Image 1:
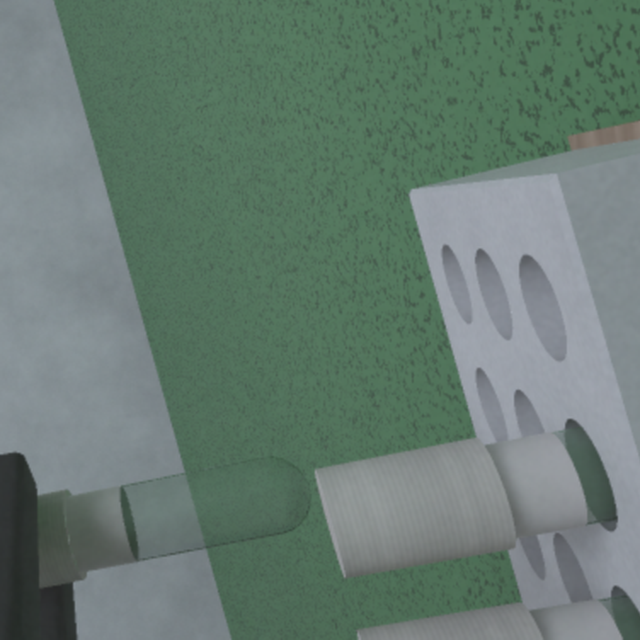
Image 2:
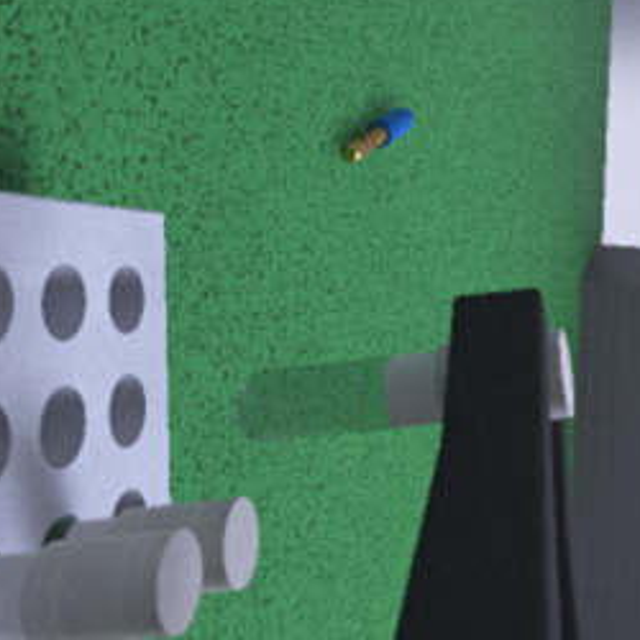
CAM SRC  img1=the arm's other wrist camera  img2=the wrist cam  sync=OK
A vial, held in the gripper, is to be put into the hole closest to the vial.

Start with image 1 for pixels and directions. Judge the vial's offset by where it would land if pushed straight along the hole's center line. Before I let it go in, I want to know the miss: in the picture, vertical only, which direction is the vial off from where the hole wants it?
Down

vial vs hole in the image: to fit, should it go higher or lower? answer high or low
high

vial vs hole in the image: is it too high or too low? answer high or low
low
